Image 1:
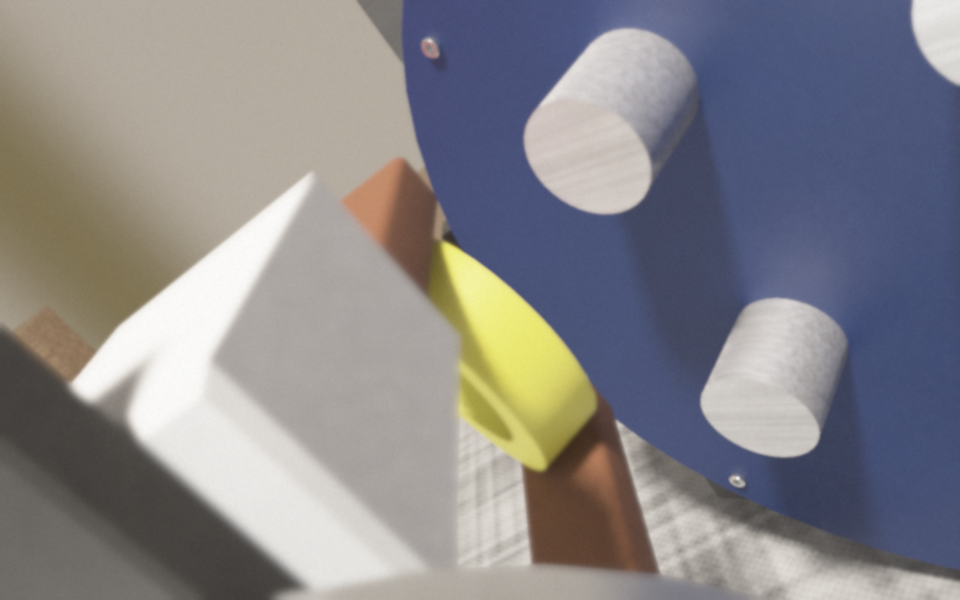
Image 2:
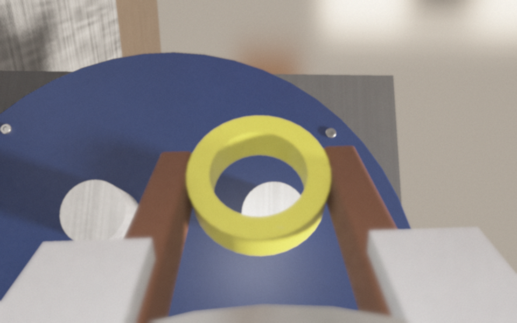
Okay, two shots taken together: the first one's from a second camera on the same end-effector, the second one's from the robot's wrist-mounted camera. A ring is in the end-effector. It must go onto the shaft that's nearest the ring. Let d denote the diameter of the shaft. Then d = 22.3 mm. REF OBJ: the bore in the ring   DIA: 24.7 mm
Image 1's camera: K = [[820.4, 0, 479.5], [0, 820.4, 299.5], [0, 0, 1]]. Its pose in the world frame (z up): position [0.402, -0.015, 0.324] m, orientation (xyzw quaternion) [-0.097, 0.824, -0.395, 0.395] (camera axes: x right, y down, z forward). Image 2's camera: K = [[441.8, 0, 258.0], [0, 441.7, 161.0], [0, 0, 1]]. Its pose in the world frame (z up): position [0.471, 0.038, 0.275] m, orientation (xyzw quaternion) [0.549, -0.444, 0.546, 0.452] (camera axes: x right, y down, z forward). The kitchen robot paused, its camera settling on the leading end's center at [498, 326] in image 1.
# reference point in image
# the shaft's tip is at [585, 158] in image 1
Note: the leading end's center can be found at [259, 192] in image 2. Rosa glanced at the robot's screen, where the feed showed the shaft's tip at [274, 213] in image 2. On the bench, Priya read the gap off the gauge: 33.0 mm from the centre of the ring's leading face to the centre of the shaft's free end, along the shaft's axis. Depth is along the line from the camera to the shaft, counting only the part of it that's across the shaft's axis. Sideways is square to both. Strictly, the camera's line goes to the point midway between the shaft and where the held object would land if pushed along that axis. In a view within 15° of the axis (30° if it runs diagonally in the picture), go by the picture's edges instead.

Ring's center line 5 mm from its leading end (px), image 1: [475, 351]
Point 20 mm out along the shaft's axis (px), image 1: [528, 237]
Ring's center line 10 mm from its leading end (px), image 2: [258, 173]
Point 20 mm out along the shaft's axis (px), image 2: [277, 206]
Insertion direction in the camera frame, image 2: [-0.01, 0.23, 0.97]
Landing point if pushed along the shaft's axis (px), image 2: [258, 208]
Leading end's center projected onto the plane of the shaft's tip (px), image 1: [594, 188]
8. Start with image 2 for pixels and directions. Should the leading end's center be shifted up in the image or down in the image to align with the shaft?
Down
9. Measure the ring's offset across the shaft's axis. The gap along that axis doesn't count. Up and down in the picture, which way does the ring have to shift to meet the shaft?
Down
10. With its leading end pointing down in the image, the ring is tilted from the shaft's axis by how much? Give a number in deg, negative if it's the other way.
20
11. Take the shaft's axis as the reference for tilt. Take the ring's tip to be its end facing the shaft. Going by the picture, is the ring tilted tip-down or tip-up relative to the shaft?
tip-down
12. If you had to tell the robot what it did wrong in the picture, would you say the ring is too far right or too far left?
I'd say it's too far left.
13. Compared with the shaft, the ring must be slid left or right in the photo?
Right
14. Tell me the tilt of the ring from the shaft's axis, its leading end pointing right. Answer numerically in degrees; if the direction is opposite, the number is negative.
1
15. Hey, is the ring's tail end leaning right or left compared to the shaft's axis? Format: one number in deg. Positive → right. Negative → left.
-1
